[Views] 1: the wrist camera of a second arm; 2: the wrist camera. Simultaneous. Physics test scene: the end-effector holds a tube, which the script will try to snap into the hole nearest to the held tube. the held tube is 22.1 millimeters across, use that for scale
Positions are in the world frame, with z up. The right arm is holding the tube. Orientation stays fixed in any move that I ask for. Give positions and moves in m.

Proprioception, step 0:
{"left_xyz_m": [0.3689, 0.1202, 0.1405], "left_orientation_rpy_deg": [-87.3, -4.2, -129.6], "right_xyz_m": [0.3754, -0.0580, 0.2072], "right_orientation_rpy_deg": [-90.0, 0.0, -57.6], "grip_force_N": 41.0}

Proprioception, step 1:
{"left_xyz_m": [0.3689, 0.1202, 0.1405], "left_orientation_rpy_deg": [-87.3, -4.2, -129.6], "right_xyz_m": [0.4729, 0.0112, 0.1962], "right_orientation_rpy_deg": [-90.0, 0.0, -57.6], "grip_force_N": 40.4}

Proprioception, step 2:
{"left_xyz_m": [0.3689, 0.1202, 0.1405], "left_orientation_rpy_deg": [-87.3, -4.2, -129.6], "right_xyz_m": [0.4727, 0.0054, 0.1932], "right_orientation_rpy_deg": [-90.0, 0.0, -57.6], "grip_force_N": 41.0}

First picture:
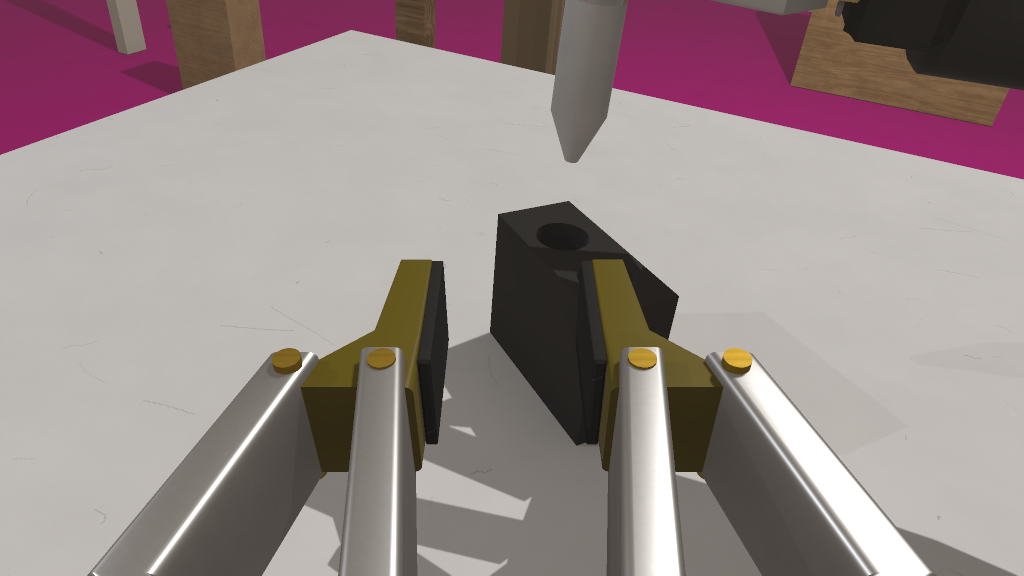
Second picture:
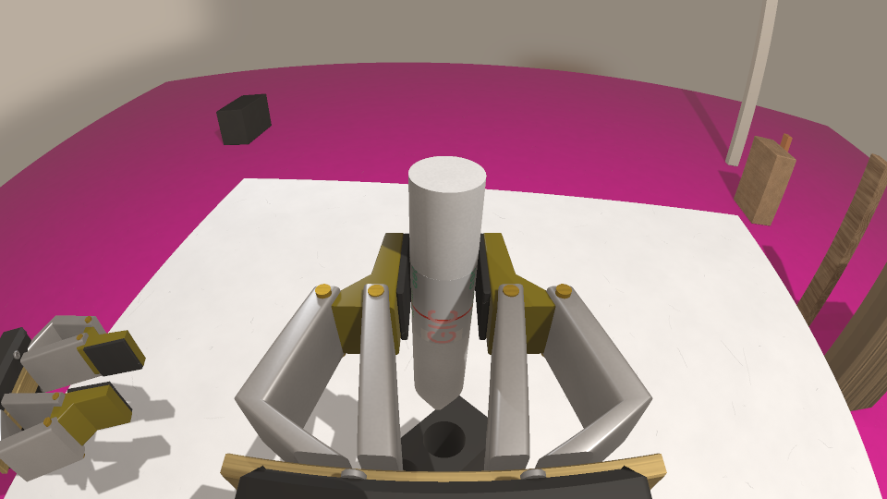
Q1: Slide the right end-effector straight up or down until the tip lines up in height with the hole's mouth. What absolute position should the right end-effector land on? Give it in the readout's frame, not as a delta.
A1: [0.4727, 0.0054, 0.1558]
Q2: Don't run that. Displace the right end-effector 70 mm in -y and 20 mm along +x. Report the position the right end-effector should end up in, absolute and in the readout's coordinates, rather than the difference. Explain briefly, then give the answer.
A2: Now at [0.4727, 0.0054, 0.1932]
Move by [0.0200, -0.0700, 0.0000]
x: 0.4727 + 0.0200 = 0.4927
y: 0.0054 - 0.0700 = -0.0646
z: 0.1932 + 0.0000 = 0.1932
So: [0.4927, -0.0646, 0.1932]
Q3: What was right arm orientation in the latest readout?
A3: [-90.0, 0.0, -57.6]
